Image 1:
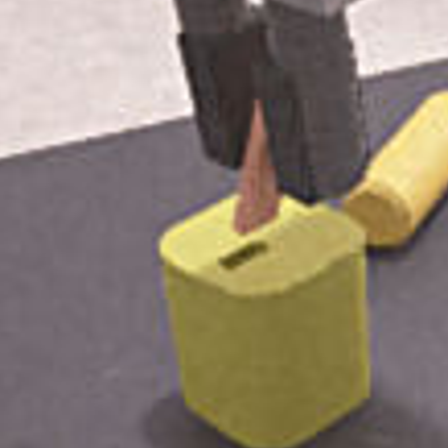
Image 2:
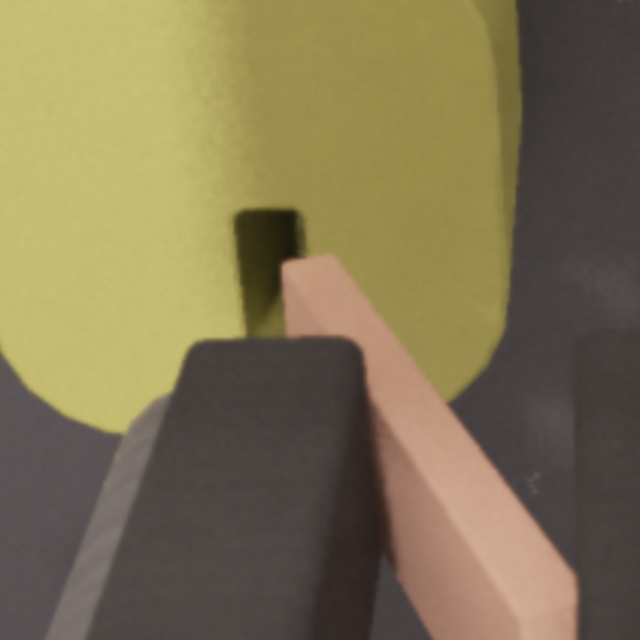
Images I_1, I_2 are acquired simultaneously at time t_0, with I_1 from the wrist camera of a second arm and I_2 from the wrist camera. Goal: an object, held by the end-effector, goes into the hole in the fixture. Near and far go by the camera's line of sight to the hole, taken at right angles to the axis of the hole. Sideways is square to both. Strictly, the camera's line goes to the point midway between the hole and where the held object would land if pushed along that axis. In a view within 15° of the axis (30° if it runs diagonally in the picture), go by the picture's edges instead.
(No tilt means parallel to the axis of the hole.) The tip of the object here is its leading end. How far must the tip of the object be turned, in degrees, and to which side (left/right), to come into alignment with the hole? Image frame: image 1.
13 degrees, right
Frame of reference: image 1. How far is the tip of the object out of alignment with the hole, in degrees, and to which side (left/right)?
13 degrees, left
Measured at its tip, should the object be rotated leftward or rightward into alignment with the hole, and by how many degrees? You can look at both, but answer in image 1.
Rightward, 13°
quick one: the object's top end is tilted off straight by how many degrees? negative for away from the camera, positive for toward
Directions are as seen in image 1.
+19°
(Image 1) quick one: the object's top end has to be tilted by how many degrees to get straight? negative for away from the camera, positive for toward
-19°
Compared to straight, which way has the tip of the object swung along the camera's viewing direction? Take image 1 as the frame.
Away from the camera
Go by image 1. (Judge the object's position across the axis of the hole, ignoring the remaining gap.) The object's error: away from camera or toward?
Toward the camera.
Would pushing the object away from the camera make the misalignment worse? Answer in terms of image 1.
No
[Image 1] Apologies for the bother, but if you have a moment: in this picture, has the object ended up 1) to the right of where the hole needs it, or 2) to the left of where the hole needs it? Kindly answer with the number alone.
1
